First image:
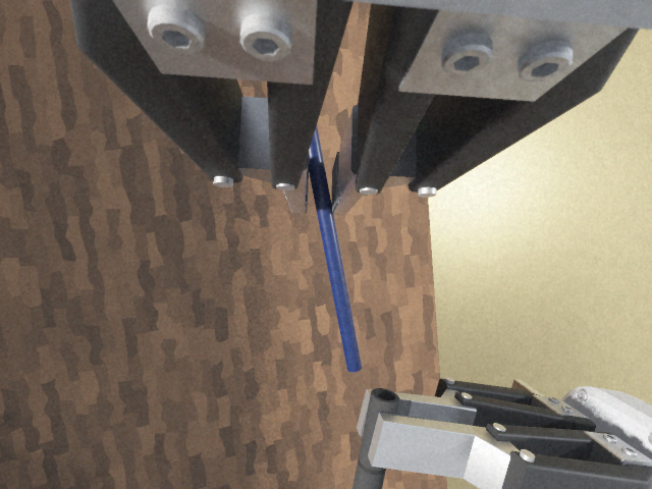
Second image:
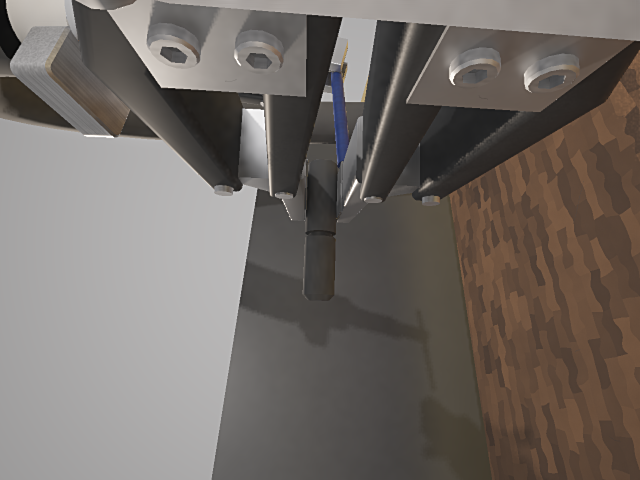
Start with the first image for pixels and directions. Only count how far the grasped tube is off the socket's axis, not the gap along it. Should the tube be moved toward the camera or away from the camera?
toward the camera
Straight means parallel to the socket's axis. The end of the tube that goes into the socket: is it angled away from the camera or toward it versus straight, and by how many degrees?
Away from the camera, 10°
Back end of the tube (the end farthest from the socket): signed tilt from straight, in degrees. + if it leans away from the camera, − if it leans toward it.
-10°
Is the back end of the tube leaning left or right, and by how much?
Left, 19°
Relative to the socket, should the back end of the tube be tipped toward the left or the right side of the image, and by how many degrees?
Toward the right side, 19 degrees
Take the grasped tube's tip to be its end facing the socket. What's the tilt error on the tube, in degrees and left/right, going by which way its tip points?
19° right
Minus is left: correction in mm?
14 mm
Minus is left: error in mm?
-14 mm
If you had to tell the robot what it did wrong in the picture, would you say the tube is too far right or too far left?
I'd say it's too far left.
